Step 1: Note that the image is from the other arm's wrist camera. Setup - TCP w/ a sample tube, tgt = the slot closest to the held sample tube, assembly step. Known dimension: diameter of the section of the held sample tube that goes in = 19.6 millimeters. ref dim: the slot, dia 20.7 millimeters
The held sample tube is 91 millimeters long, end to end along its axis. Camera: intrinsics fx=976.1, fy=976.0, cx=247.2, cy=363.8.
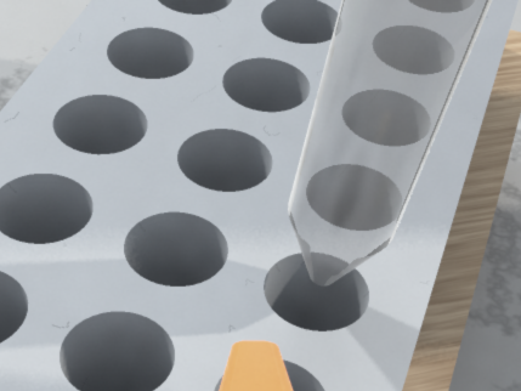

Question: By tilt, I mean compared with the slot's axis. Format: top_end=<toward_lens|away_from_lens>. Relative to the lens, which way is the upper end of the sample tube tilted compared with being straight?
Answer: top_end=toward_lens
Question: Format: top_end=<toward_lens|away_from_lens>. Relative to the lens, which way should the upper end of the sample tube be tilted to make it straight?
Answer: top_end=away_from_lens
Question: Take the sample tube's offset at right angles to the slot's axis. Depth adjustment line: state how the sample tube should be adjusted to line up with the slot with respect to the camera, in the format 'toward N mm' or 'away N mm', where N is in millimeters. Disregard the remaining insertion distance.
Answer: toward 0.7 mm
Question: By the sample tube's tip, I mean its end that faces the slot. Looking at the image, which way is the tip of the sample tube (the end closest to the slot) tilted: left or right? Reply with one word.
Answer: left
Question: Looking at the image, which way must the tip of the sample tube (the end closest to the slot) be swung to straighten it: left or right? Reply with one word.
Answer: right
